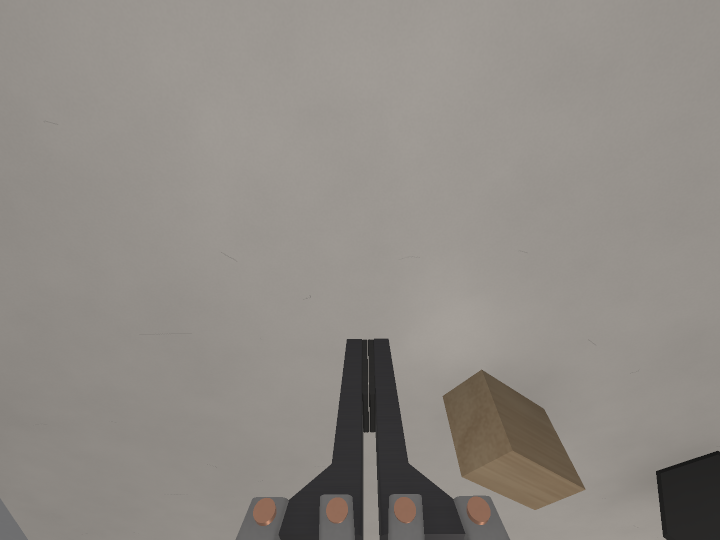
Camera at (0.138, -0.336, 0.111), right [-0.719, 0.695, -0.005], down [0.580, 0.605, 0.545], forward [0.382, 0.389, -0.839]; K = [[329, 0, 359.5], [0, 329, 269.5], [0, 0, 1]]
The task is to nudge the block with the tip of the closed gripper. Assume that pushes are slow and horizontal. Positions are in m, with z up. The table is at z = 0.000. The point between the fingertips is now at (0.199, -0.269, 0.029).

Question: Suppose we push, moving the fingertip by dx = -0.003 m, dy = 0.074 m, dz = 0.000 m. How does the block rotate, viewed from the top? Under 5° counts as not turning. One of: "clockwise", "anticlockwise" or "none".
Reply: none

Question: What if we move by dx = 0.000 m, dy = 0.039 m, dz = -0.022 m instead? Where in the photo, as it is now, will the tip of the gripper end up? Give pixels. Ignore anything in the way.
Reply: (424, 363)

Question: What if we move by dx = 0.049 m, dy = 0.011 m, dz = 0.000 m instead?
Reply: (302, 425)

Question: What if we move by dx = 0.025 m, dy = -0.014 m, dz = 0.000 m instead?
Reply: (293, 371)

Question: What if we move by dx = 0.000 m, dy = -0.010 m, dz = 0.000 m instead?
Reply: (348, 344)

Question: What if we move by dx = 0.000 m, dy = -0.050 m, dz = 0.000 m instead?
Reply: (254, 275)

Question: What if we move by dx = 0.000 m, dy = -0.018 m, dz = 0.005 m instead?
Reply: (330, 344)
